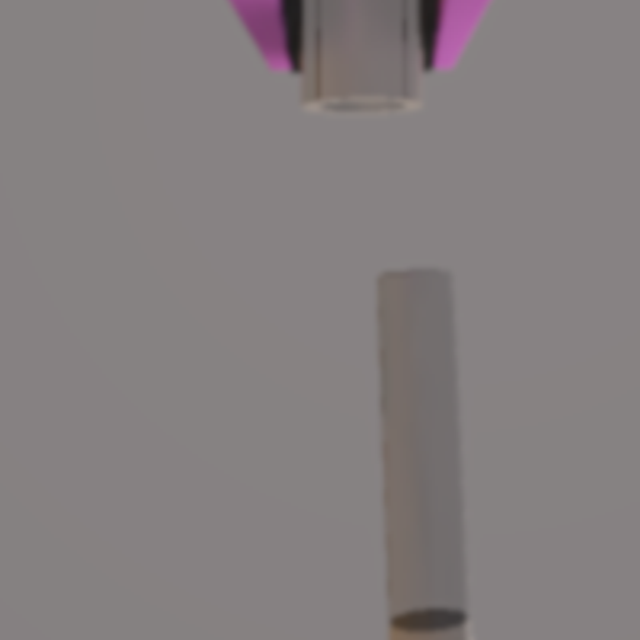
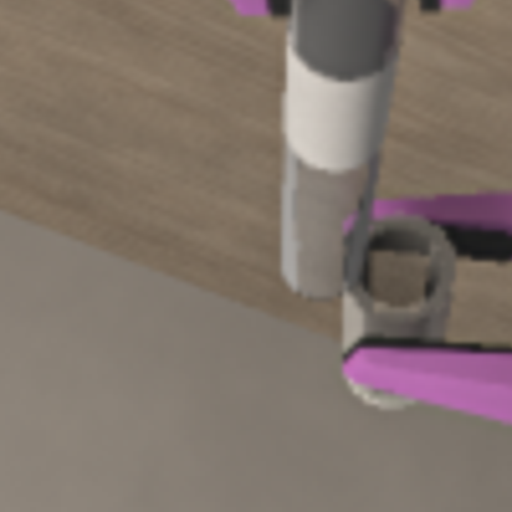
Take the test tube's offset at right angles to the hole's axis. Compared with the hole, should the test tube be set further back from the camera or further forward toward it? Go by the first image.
Further forward
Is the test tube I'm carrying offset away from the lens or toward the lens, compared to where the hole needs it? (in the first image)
It's offset away from the lens.
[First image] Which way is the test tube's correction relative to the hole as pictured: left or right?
Left
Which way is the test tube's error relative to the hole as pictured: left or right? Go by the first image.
Right
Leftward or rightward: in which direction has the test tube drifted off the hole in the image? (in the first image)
Rightward
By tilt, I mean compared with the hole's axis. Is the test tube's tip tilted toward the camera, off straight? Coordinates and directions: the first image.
No.
